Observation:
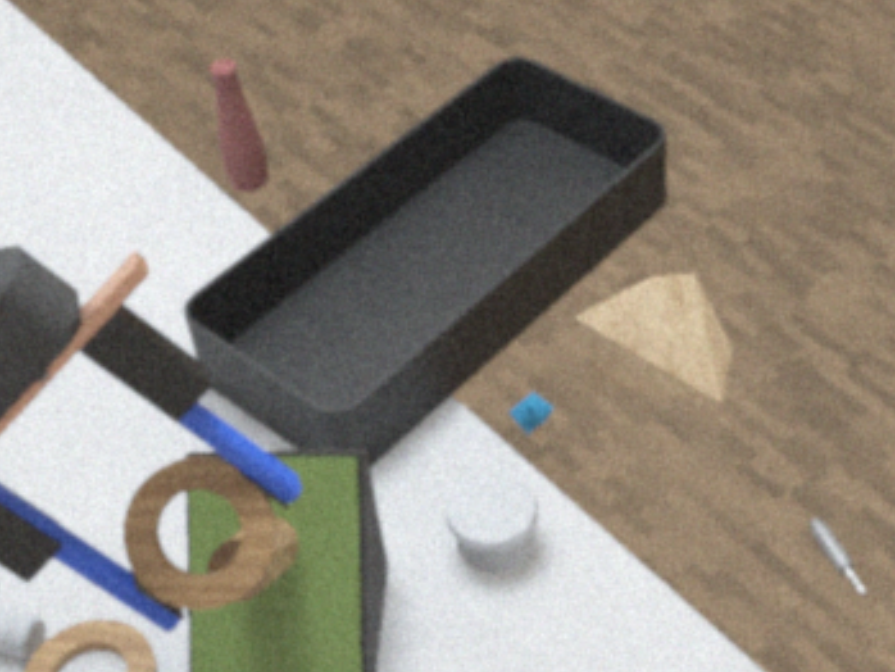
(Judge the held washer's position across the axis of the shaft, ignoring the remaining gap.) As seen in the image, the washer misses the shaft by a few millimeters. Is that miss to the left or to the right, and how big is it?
To the left, 11 mm
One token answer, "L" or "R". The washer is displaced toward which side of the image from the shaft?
L
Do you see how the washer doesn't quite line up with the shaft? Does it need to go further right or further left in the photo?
It needs to go further right.
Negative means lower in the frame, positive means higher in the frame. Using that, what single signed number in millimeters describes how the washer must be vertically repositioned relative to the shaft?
-16 mm
